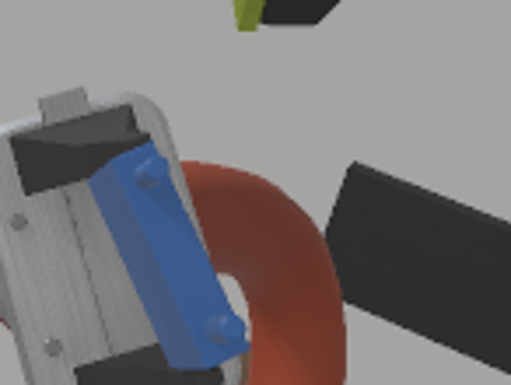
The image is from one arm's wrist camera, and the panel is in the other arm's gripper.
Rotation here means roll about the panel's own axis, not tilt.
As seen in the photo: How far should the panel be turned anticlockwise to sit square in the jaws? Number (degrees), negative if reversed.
-7.8
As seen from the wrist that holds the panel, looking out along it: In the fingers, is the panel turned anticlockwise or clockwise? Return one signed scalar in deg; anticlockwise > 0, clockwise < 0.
-7.8
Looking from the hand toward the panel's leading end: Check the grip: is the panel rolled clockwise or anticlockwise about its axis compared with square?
clockwise
